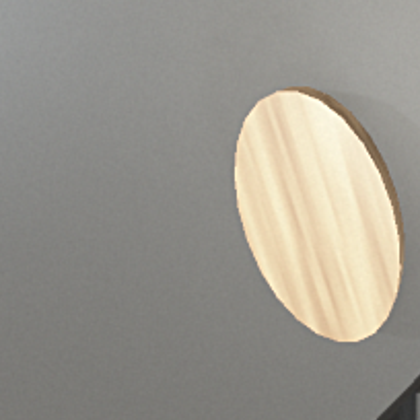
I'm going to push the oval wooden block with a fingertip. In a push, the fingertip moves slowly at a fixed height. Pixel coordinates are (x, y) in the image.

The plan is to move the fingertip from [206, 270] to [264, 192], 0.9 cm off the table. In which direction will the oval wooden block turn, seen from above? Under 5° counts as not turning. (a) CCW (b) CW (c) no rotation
b
